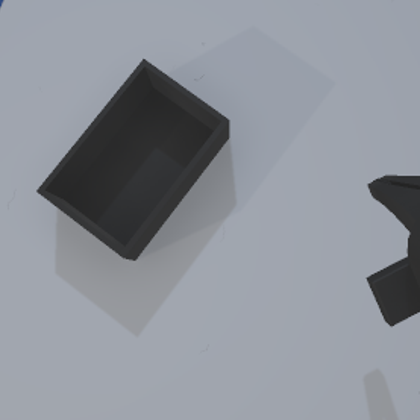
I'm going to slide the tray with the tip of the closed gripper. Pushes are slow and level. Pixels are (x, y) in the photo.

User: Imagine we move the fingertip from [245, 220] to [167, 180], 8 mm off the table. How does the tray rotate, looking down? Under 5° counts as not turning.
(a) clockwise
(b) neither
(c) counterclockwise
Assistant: b
